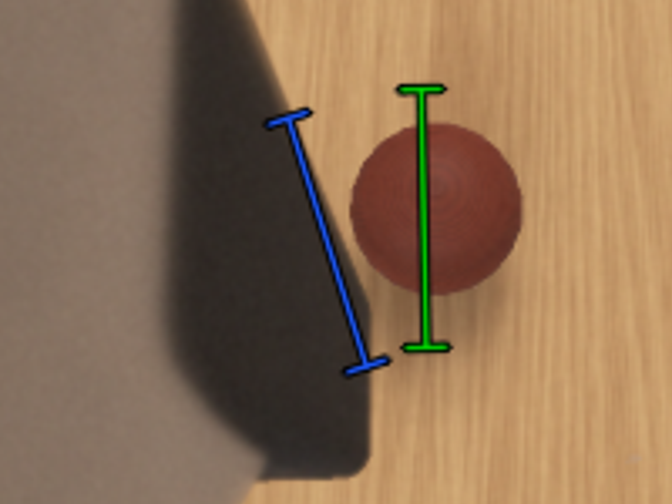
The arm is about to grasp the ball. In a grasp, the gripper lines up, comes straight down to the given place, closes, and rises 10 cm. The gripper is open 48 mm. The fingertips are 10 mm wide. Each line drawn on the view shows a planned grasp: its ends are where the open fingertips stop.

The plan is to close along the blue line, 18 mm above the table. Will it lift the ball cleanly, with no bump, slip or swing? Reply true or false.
false
